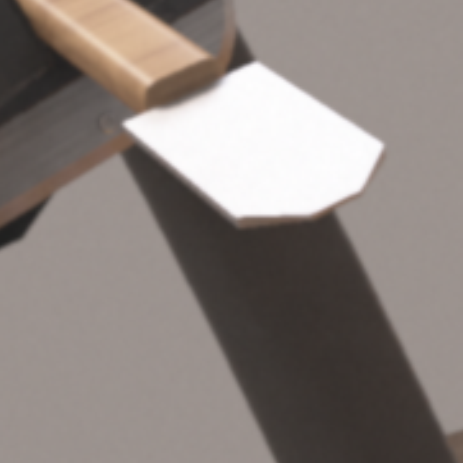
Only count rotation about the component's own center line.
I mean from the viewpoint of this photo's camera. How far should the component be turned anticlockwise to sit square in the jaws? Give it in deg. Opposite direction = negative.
6

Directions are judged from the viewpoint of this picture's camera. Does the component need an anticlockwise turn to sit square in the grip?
yes

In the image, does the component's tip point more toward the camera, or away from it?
toward
